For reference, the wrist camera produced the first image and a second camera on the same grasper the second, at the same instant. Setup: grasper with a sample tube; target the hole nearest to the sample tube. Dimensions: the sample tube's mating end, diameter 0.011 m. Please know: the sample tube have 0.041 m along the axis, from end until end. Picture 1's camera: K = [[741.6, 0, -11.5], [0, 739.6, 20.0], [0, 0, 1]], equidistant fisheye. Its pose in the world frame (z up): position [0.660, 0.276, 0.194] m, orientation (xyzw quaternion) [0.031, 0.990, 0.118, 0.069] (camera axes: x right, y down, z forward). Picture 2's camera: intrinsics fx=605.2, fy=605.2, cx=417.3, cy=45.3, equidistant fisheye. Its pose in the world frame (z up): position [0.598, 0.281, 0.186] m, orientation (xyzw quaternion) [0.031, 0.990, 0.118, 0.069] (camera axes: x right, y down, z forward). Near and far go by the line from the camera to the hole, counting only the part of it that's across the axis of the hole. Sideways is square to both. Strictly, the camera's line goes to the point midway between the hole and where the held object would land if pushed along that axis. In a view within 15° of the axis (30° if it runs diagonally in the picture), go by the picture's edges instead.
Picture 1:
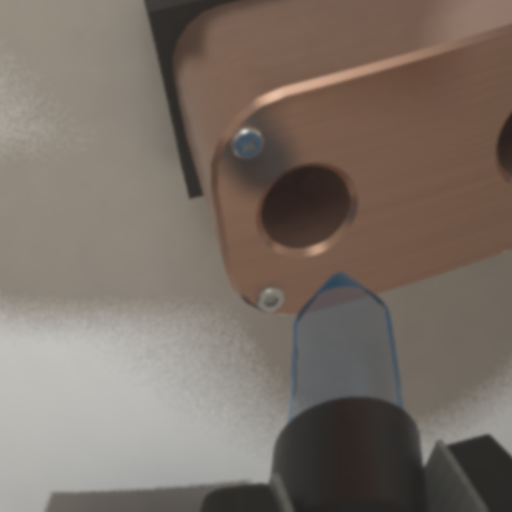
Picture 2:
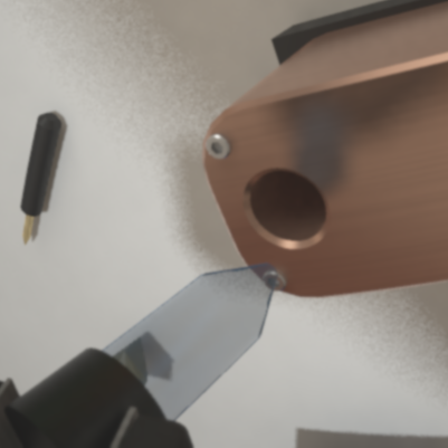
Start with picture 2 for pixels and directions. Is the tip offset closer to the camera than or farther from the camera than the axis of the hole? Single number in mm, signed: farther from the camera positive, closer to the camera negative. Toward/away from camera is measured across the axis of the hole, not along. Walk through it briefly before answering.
Picture 2: tip at [269, 271], hole at [285, 209]
Picture 1: tip at [339, 281], hole at [307, 211]
Let g be the gap along the axis, d the offset away from picture 2's camera, and s the offset to the right in picture 2
s ≈ 2.9 mm
In picture 2 it looks 8.6 mm out along the axis: 0.58 g + 0.81 d - 0.02 s = 8.6
In picture 1 it looks -0.6 mm across the axis (right is positive): -0.92 d + 0.4 s = -0.6
Solving: g = 12.3 mm, d = 1.9 mm
Final answer: 1.9
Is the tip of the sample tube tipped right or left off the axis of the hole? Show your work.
Tip at [269, 271]
30 mm back along its center line: [118, 402]
If it were straight, that would be at [175, 428]
The difference has a component of 62.9 px left
At about 9.79 px/mm, that's 62.9 / 9.79 = 6.4 mm
Its back end leans asin(6.4 / 30) = 12° that way, so its tip points right
Final answer: Right
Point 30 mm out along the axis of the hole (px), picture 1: [380, 352]
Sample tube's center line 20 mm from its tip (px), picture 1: [345, 387]
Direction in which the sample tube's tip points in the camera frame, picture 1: [0.37, -0.21, 0.91]
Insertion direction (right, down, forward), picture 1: [0.13, -0.24, 0.96]
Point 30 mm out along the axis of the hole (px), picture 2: [203, 332]
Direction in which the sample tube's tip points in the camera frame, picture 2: [0.37, -0.21, 0.91]
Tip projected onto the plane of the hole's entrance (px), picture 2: [296, 228]
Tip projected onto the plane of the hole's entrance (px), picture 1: [313, 231]
